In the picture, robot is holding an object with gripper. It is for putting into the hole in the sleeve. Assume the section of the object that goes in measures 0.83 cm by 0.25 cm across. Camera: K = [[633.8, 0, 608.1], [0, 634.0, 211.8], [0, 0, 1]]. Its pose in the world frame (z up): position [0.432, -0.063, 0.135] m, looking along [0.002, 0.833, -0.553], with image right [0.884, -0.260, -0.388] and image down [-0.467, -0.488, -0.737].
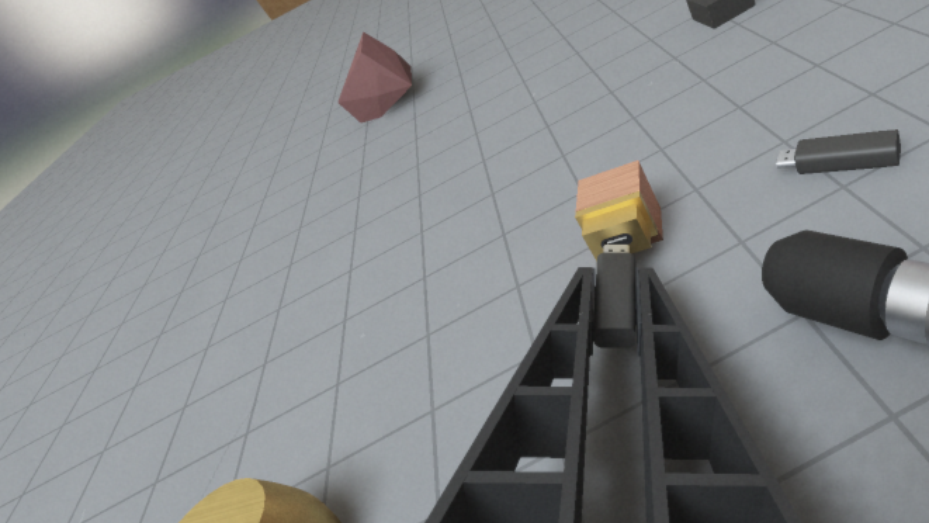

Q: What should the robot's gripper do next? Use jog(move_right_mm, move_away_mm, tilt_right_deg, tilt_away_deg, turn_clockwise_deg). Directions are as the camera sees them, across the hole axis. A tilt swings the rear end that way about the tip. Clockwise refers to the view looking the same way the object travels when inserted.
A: jog(0.0, 0.0, 0, 0, -23)
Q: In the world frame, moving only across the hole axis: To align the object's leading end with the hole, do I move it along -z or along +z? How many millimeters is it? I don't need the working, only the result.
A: 0.0 mm
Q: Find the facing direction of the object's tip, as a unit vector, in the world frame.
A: [0.31, 0.95, 0.00]
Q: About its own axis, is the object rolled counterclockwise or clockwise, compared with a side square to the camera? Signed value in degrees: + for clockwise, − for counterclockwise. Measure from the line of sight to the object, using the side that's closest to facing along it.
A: -1
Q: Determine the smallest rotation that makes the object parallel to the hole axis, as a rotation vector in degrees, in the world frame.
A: [0, 0, 0]
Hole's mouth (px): [616, 241]
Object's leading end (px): [616, 246]
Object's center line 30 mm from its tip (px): [615, 316]
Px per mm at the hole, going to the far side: 2.4
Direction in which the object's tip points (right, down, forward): [0.02, -0.60, 0.80]
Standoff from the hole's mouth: 2.6 mm
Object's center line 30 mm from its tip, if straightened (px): [615, 316]
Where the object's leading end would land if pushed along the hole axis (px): [616, 241]
